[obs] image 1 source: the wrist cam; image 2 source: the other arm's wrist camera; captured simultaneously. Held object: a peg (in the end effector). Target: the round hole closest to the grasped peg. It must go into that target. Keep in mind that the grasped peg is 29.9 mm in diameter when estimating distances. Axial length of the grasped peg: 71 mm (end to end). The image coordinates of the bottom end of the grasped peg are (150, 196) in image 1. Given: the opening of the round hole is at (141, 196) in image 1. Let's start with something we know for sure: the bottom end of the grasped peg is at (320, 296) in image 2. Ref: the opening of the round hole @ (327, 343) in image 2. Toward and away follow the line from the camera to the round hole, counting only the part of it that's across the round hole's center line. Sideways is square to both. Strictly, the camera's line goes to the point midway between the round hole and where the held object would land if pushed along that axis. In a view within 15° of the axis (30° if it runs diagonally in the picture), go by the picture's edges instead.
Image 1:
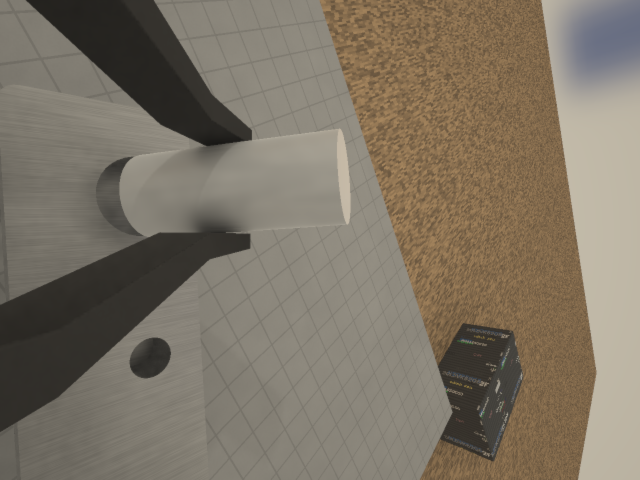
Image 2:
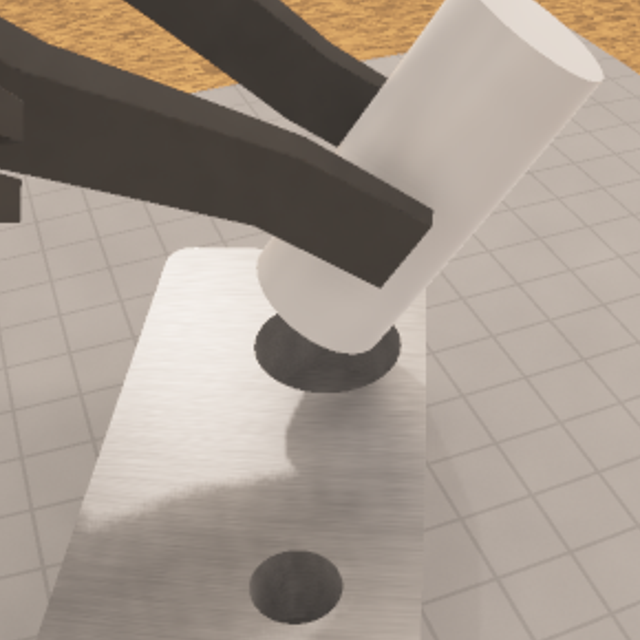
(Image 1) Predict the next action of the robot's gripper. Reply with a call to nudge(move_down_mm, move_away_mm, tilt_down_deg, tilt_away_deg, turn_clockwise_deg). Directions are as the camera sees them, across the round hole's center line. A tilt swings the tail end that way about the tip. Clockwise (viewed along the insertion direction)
nudge(-1.2, 1.7, -11, -32, 0)
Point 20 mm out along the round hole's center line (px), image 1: (159, 190)
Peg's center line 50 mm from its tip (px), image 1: (281, 183)
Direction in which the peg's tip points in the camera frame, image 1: [-0.97, 0.06, 0.23]
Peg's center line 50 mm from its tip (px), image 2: (466, 113)
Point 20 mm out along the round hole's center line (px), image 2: (325, 266)
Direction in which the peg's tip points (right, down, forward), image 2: [-0.46, 0.66, 0.60]
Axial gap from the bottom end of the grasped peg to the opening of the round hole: 14 mm
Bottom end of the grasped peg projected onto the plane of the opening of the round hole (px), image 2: (321, 348)
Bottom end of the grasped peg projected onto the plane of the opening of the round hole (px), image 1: (138, 200)

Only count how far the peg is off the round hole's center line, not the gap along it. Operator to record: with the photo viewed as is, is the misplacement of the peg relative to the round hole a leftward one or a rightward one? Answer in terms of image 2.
Leftward

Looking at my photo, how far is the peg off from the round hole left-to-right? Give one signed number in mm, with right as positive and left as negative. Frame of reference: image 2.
-1 mm
